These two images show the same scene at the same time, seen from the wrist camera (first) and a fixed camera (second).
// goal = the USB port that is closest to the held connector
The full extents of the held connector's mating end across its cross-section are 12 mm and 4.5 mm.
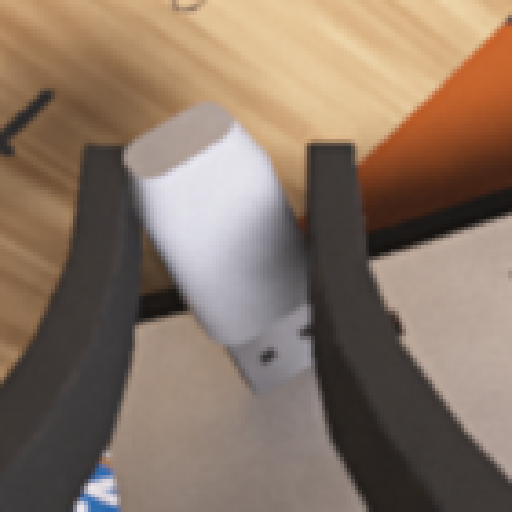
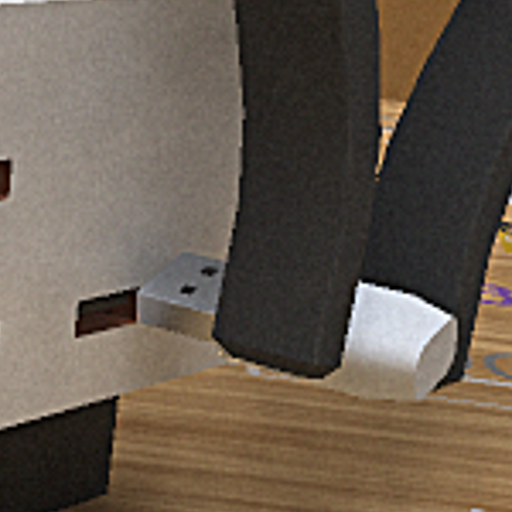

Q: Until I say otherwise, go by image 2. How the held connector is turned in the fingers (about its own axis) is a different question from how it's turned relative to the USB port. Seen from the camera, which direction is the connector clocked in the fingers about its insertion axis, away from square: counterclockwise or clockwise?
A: counterclockwise

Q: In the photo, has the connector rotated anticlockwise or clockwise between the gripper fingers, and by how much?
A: It has rotated 29° anticlockwise between the fingers.

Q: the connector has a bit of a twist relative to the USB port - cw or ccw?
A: ccw

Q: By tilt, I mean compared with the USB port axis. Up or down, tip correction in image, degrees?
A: Up 3°

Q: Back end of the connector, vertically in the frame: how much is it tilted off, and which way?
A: 3°, up

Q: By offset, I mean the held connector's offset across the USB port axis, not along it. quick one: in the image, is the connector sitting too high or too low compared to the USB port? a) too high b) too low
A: a

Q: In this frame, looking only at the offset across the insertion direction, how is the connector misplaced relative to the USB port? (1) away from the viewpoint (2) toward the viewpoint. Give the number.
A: 1

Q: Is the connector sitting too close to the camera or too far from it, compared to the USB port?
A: Too far

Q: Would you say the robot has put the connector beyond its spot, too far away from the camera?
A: Yes

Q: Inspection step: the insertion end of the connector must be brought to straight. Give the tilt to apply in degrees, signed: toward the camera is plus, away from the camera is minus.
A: -8°

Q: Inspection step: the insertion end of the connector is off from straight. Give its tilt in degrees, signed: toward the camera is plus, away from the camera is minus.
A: 8°

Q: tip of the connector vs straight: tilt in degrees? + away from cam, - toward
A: -8°
